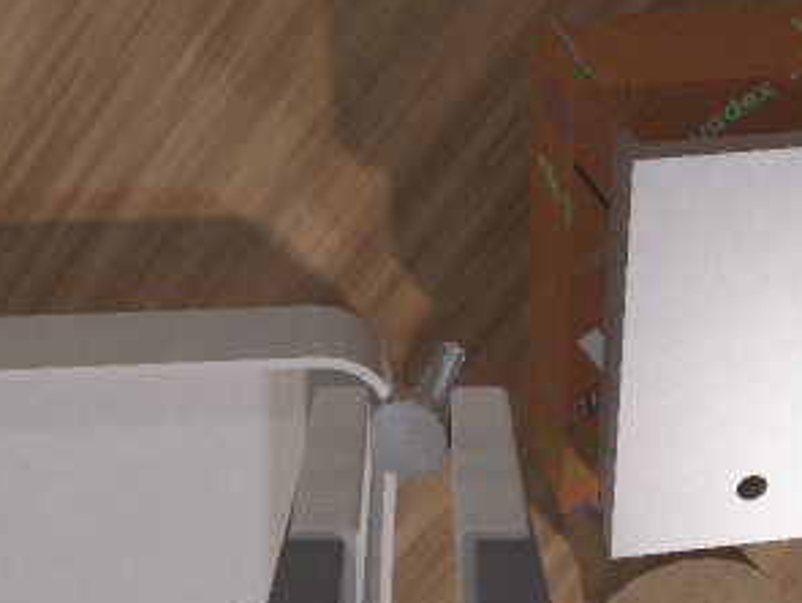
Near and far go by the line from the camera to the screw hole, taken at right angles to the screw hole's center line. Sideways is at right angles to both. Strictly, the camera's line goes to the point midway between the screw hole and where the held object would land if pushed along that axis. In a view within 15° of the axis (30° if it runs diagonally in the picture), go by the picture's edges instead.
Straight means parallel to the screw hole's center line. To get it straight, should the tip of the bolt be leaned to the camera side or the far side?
Lean it 20° to the camera side.
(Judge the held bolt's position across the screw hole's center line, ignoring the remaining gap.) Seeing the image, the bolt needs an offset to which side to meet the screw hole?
The right
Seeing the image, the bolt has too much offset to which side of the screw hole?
The left
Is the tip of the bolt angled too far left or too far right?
Too far right
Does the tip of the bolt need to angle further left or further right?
Further left
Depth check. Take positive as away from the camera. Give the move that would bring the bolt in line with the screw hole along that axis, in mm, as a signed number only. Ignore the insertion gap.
+60.2
